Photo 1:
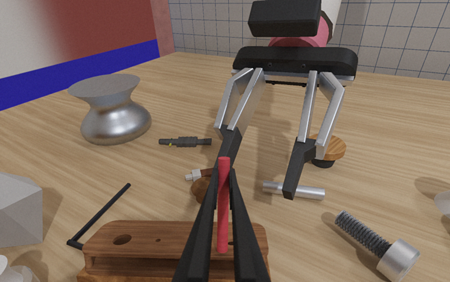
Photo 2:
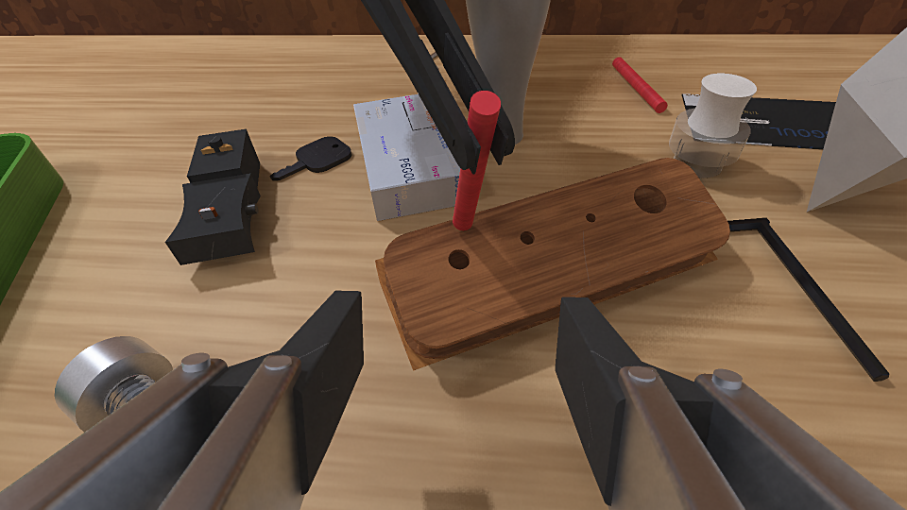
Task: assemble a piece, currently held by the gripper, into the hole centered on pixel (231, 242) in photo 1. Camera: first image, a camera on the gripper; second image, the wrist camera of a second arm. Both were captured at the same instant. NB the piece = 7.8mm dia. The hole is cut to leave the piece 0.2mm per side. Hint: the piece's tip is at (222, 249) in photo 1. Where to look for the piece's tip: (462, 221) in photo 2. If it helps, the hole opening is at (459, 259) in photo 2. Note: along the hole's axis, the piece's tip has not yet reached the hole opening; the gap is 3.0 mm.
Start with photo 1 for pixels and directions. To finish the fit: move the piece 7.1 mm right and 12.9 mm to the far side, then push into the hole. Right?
No. Swing the piece's rear end 2 degrees left, pivoting on its leading end. Then make that move, and push it straight in.
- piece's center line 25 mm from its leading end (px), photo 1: (222, 217)
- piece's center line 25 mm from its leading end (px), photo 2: (469, 188)
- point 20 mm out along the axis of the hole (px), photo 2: (465, 235)
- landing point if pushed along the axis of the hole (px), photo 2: (461, 225)
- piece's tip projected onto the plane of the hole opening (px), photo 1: (222, 253)
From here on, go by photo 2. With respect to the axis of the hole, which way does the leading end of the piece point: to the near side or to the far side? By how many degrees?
2 degrees to the far side
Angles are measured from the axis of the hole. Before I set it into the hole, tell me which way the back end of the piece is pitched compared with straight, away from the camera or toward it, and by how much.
Toward the camera by 2°
